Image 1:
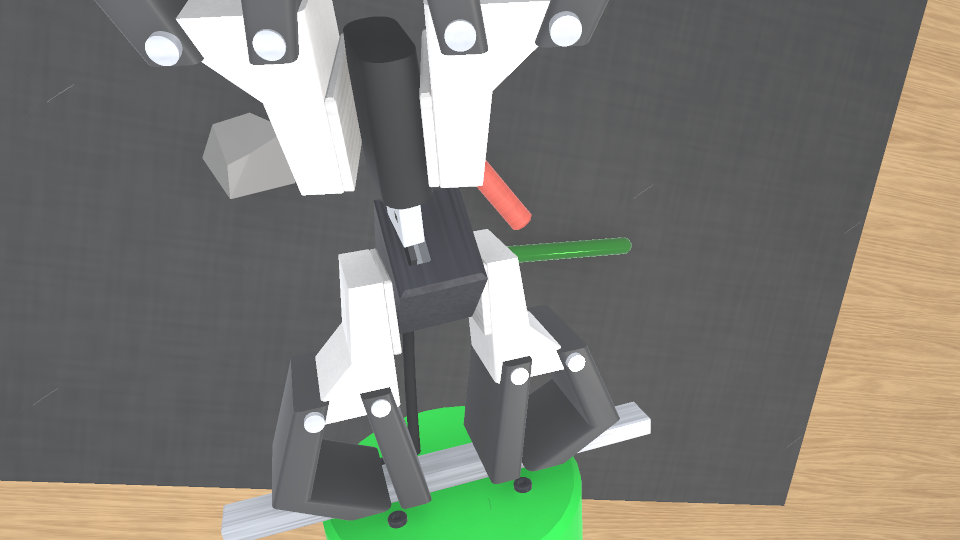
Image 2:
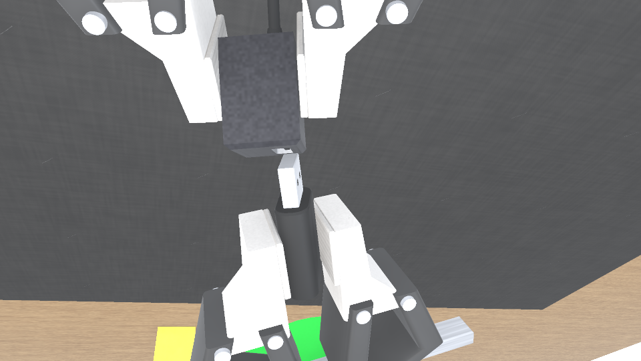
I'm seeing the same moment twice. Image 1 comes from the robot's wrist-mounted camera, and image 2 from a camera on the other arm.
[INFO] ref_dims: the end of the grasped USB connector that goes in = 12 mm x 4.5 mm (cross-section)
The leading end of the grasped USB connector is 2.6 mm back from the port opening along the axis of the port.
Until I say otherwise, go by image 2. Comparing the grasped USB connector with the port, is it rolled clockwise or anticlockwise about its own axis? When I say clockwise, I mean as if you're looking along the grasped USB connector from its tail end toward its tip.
Anticlockwise
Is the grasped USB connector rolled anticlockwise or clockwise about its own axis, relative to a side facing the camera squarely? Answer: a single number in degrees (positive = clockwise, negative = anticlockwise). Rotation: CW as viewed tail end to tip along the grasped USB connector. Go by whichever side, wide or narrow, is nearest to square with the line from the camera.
-10
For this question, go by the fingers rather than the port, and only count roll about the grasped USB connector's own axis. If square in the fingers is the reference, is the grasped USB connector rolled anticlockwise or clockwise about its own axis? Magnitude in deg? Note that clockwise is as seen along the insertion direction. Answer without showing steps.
20 degrees anticlockwise
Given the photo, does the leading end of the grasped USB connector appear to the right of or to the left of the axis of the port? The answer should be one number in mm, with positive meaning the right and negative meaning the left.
1.4
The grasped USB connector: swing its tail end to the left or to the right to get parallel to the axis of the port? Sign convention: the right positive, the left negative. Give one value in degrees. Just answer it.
-4
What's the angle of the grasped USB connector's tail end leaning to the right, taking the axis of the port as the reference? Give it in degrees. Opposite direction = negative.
4
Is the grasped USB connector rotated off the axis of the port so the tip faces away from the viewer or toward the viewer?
Toward
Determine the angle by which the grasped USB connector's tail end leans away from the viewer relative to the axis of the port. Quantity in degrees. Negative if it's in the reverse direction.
25
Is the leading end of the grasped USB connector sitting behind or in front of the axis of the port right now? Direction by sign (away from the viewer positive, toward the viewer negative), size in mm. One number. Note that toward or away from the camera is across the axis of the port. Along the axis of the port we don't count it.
1.3
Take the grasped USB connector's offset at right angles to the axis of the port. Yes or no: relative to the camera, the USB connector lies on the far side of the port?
Yes
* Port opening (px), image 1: (412,237)
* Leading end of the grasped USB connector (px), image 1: (406,227)
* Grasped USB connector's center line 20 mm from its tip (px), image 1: (394,147)
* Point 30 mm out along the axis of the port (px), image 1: (419,165)
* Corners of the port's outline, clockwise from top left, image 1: (394,214), (416,210), (431,261), (409,266)
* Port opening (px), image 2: (282,151)
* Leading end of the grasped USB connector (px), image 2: (288,160)
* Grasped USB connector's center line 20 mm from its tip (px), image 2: (297,223)
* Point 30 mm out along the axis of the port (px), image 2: (290,259)
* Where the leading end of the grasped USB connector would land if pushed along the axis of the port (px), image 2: (287,151)
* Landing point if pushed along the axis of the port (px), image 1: (405,233)
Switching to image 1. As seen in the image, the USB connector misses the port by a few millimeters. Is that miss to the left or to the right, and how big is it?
To the left, 1.6 mm
